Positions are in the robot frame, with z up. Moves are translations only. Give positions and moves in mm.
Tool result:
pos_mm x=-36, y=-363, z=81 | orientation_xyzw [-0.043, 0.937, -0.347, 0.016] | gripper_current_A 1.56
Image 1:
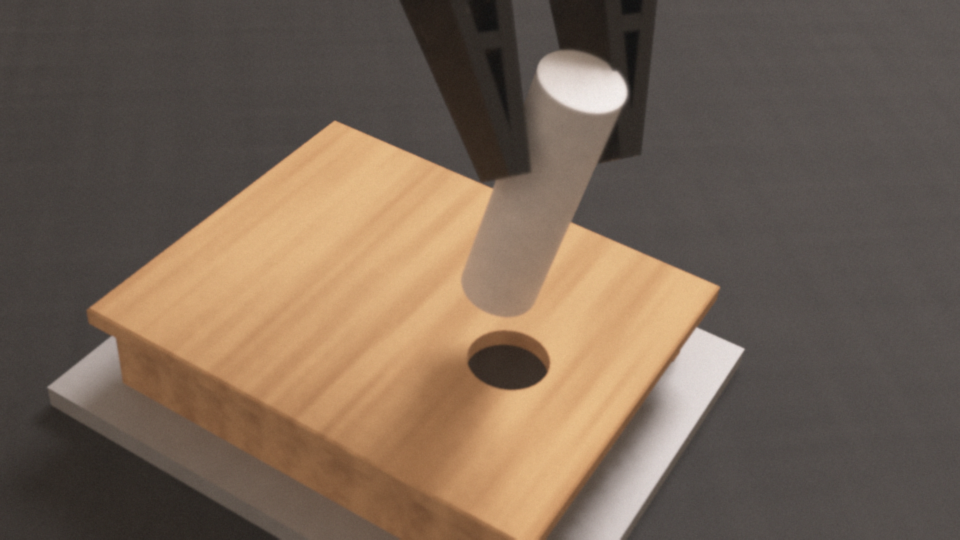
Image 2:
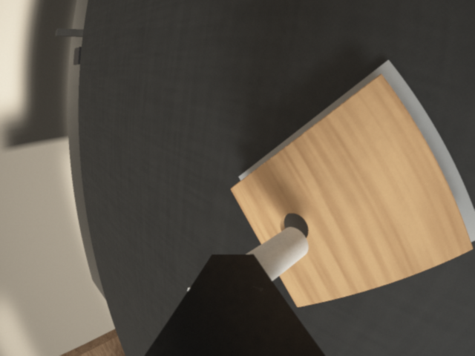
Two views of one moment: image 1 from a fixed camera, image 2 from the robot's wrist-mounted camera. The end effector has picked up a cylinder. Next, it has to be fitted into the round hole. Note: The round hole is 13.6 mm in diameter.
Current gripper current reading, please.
1.56 A
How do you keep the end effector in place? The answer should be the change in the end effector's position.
x=0, y=0, z=0
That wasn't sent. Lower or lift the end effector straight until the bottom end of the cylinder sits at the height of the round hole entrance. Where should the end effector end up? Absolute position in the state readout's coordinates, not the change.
x=-36, y=-363, z=70
